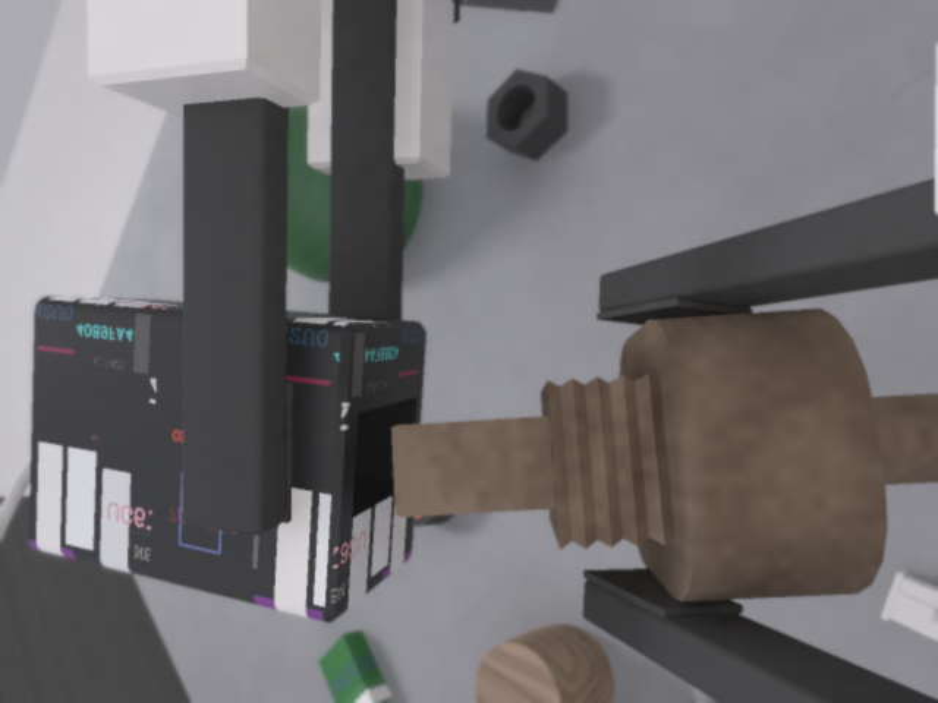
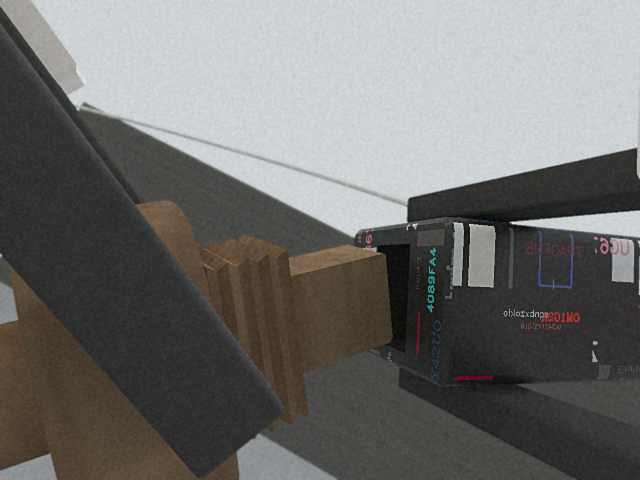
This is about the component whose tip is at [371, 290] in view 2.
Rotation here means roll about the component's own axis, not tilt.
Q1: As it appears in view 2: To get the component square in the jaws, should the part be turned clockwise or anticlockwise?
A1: Anticlockwise
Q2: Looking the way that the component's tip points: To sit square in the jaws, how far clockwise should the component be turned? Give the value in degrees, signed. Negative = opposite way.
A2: -2
